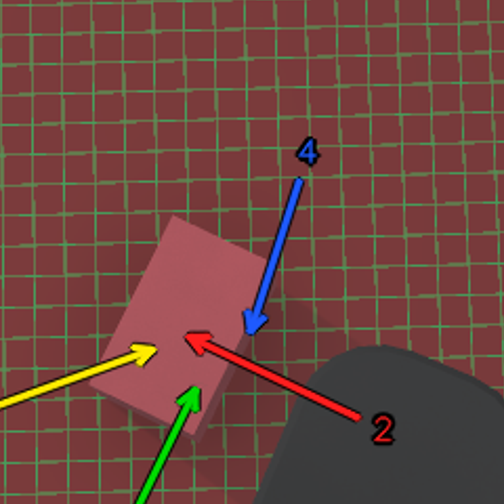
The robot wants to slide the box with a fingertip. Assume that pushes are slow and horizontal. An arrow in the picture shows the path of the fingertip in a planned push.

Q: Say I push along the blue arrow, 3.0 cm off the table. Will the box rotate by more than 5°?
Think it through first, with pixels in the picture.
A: The push goes from (299, 181) to (250, 330).
In the picture, it goes mostly down.
The center of mass is at (186, 333). Projected to the push's height, it's at (185, 329).
The push's line passes right of the center of mass.
Pushing down, right of the center of mass, turns it clockwise.
Answer: Yes.
